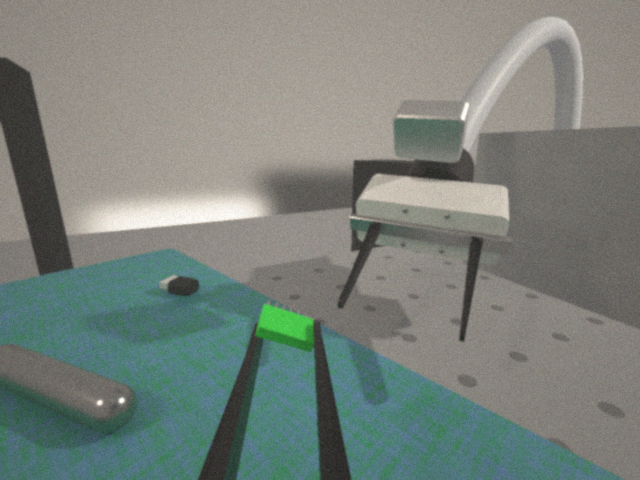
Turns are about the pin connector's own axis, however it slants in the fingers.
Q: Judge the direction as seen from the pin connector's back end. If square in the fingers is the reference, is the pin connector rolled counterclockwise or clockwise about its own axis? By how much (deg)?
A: 21° clockwise
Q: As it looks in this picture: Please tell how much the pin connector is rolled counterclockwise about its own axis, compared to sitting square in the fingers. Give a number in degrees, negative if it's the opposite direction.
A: -21
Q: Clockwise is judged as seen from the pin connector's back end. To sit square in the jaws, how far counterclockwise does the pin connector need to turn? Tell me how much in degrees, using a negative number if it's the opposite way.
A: 21
